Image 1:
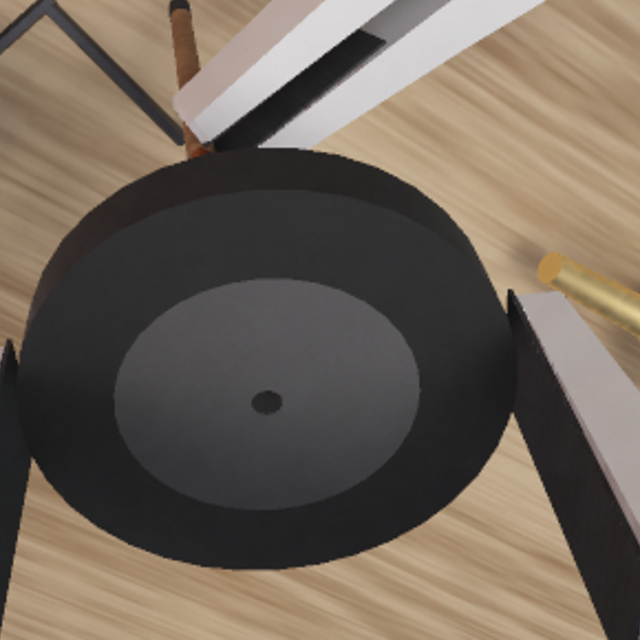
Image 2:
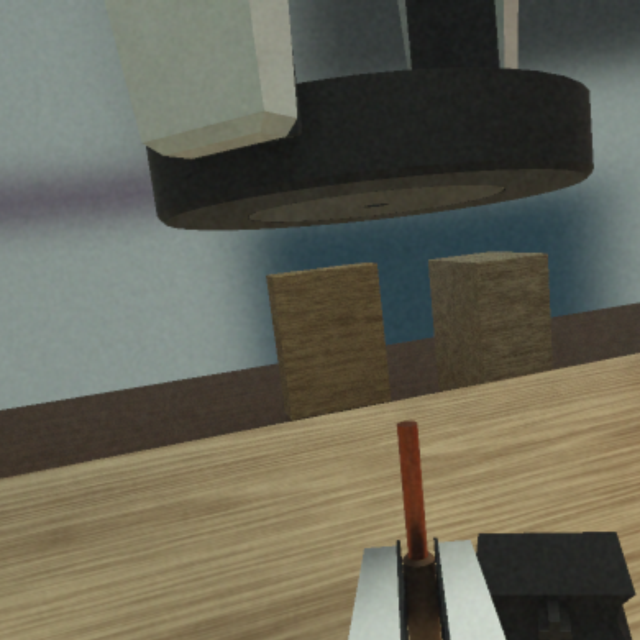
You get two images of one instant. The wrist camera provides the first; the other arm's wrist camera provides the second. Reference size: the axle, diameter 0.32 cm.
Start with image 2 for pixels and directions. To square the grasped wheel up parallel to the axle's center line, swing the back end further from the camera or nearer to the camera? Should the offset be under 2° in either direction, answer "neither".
nearer

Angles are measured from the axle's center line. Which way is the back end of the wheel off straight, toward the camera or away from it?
Away from the camera, by 4°.
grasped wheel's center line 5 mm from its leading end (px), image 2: [371, 166]
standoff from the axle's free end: 0.032 m
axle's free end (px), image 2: [407, 423]
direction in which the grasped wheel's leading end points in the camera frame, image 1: [-0.02, -0.45, 0.89]

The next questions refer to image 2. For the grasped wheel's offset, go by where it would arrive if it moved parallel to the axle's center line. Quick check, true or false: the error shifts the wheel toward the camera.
True

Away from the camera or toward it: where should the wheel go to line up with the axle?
Away from it

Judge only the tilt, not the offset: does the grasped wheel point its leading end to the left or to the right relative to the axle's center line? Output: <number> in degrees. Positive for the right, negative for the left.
1

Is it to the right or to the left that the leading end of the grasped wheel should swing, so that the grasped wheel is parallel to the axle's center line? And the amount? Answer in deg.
left, 1°
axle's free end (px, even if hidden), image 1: [211, 219]
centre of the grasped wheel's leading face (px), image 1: [261, 346]
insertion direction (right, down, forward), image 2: [0.09, 0.97, 0.25]
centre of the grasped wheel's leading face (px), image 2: [375, 205]
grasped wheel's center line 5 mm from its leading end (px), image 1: [264, 375]
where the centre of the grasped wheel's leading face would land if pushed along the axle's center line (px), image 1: [235, 215]
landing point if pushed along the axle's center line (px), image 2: [395, 431]
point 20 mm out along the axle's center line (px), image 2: [395, 289]
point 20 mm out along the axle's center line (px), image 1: [222, 294]

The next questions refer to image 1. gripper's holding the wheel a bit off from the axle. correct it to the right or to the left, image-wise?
to the left

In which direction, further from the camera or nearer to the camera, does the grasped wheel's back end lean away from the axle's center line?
further

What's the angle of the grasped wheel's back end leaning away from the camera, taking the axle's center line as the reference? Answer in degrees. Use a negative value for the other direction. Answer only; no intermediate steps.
3
